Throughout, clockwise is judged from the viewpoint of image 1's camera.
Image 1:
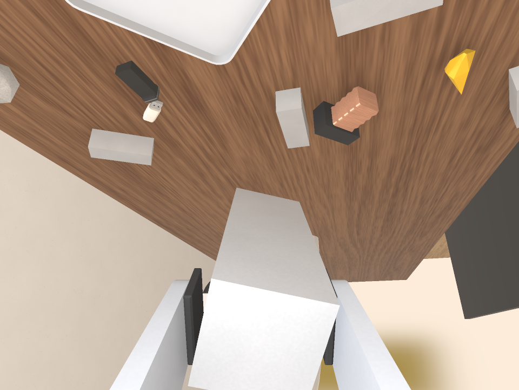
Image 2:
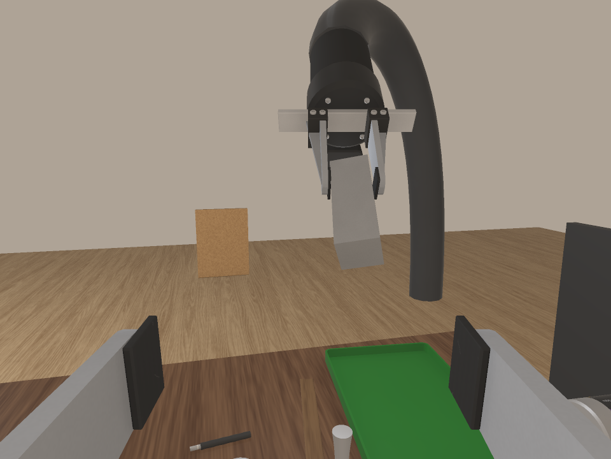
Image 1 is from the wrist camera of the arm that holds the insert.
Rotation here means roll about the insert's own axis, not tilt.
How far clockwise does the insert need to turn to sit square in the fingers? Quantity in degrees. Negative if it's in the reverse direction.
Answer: -13
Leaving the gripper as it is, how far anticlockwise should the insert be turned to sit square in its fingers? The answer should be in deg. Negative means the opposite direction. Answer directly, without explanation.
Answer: +13
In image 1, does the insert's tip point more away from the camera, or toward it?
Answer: Away
